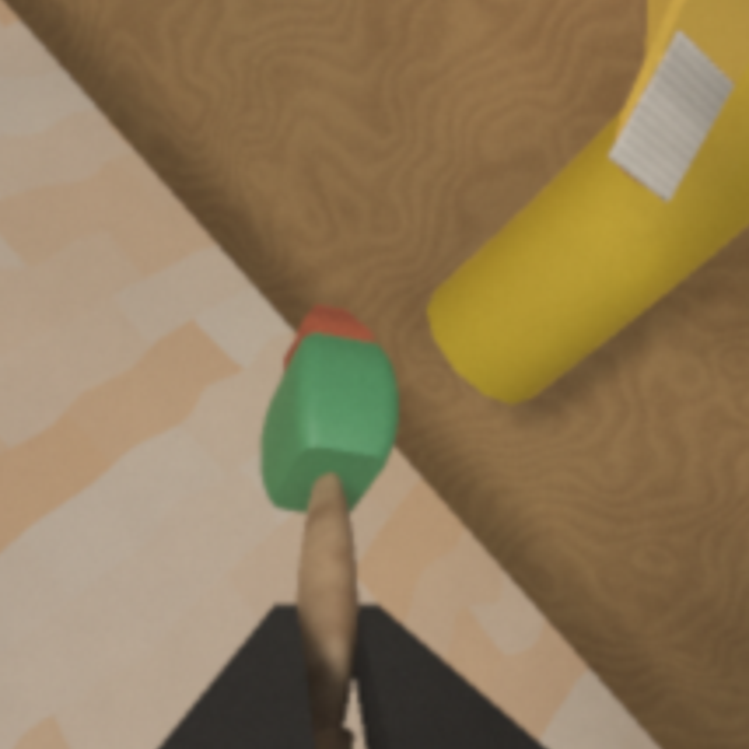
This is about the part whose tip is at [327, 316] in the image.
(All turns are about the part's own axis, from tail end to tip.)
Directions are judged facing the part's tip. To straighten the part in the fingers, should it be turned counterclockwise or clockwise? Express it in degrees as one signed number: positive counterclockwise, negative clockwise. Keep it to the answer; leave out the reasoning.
-14
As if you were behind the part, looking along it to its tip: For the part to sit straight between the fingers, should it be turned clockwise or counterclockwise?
counterclockwise
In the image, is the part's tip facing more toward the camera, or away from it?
away
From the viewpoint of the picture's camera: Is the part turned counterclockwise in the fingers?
no
